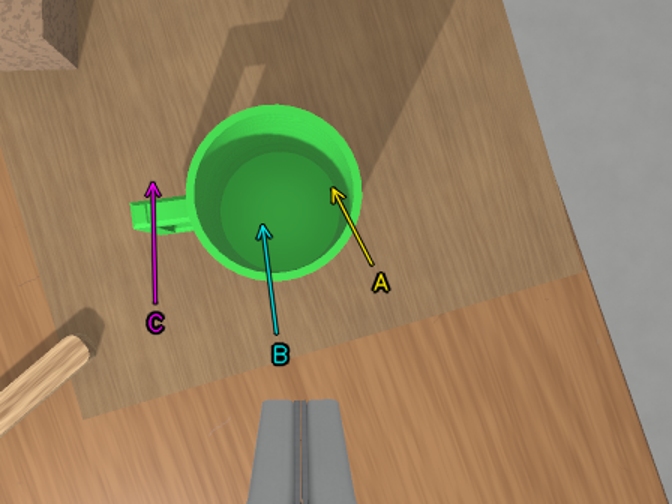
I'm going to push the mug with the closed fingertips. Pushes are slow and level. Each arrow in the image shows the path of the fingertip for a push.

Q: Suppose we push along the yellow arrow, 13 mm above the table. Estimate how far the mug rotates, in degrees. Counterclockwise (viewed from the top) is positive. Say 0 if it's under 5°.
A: 30
